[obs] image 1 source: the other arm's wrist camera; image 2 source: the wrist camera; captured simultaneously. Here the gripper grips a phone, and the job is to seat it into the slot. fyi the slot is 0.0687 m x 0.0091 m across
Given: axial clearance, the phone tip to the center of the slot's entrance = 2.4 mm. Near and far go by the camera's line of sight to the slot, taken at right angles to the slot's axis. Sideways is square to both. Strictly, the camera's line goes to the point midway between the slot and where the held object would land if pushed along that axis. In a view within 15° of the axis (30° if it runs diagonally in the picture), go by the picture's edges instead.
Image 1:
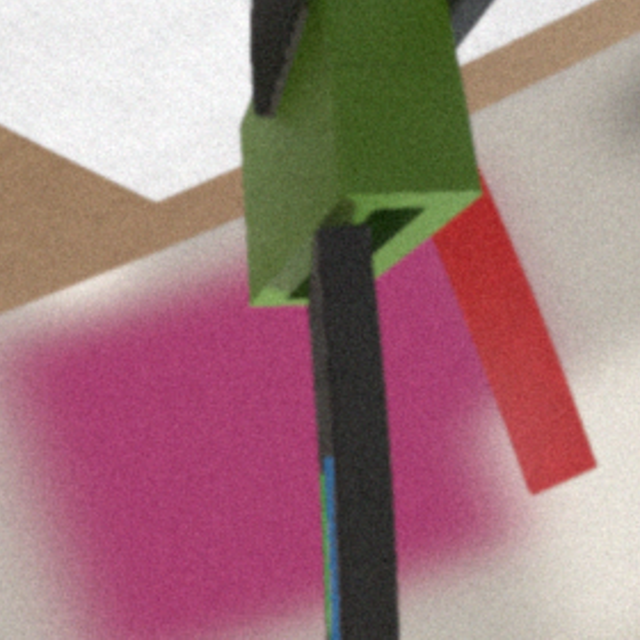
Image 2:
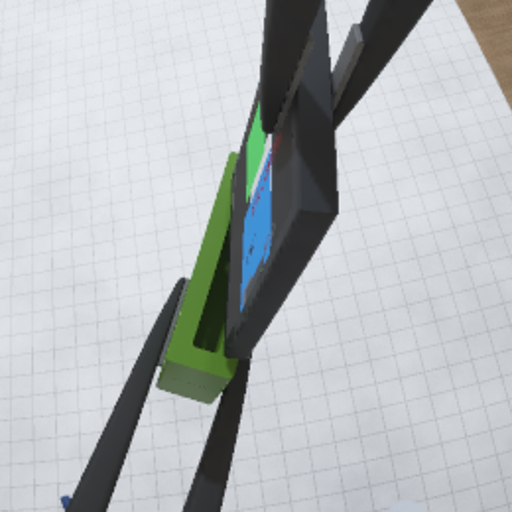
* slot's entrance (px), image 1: (343, 262)
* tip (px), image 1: (332, 272)
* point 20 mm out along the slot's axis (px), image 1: (351, 365)
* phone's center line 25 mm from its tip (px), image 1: (343, 405)
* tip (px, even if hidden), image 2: (240, 262)
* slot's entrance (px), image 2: (232, 258)
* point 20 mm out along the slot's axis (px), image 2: (242, 234)
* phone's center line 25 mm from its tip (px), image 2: (252, 232)
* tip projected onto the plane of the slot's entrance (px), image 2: (239, 265)
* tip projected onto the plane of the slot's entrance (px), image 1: (331, 260)

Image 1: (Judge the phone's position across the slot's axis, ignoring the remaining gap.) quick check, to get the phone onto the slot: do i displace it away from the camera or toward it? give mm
away from the camera, 2.6 mm

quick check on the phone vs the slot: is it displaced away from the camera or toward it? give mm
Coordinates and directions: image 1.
toward the camera, 2.6 mm

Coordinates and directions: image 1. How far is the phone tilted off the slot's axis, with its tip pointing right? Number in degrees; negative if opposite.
-1

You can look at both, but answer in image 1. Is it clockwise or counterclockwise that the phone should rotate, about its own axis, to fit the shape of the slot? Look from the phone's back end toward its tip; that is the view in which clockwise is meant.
clockwise

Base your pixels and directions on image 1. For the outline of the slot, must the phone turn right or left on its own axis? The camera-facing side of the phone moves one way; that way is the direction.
right

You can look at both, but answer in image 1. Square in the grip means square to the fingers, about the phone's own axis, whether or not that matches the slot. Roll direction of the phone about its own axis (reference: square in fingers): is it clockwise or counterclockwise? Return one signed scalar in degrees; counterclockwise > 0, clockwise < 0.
-7

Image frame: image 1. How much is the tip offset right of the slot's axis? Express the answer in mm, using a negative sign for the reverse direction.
-2.3

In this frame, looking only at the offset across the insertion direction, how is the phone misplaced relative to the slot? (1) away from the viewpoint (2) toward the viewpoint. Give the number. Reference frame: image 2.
2

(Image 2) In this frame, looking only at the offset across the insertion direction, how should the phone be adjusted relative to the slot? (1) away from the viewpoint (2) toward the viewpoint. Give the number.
1
